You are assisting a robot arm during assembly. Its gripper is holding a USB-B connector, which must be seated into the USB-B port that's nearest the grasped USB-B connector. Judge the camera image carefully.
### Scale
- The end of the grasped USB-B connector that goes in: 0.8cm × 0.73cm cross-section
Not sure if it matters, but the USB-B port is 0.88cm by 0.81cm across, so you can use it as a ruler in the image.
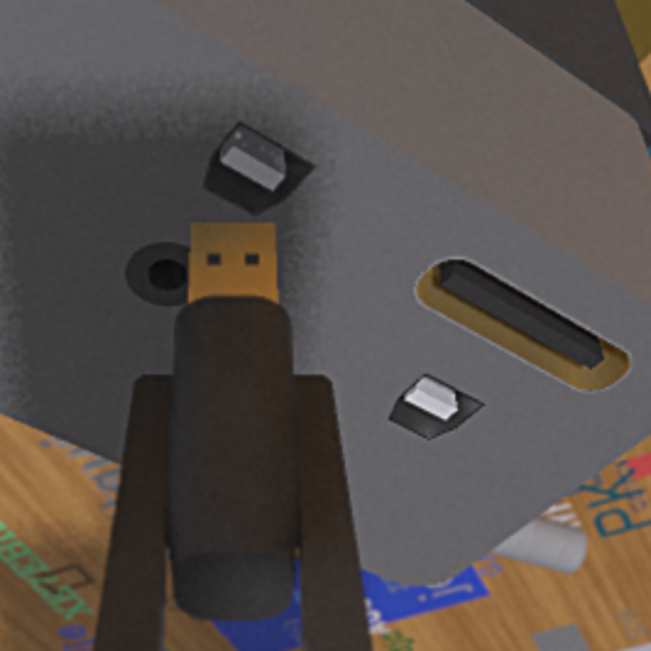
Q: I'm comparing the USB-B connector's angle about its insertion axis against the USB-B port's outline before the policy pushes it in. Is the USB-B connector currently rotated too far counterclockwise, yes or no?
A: Yes.
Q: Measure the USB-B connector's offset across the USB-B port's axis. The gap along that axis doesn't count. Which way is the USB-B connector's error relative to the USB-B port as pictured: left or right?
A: Left
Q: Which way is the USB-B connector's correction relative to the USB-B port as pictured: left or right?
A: Right
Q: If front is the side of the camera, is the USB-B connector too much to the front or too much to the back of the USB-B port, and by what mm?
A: Too much to the back, 3.0 mm.
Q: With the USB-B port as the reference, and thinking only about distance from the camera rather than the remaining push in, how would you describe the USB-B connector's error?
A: Further from the camera than the target
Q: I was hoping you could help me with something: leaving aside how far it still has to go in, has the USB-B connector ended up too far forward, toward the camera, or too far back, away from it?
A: back
